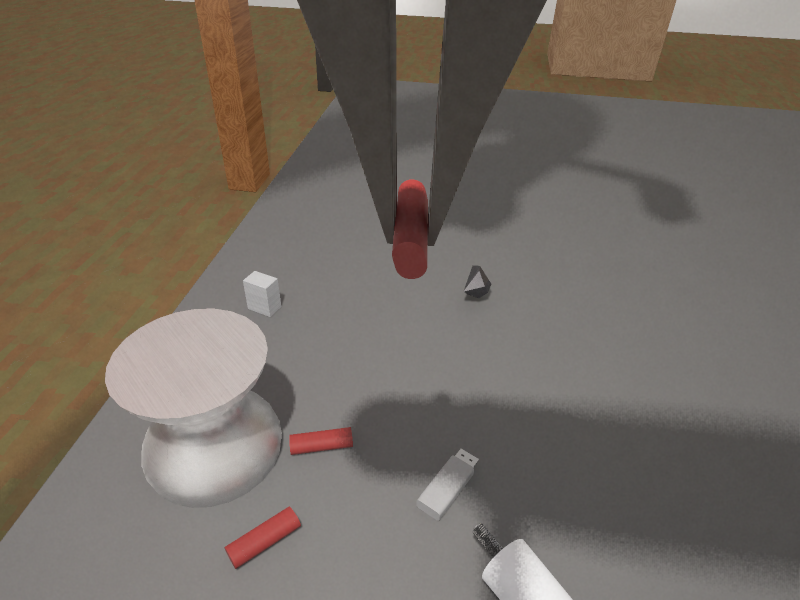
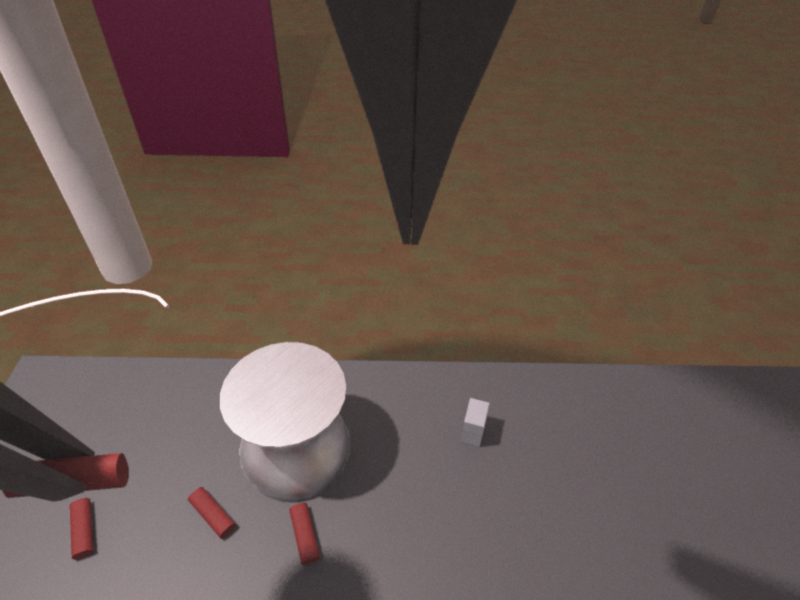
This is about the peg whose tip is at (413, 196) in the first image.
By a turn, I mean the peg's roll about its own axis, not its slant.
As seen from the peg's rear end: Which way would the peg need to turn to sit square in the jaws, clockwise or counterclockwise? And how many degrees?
clockwise, 15 deg
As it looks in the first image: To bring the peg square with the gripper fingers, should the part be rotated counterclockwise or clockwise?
clockwise
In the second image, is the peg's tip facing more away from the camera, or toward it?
toward
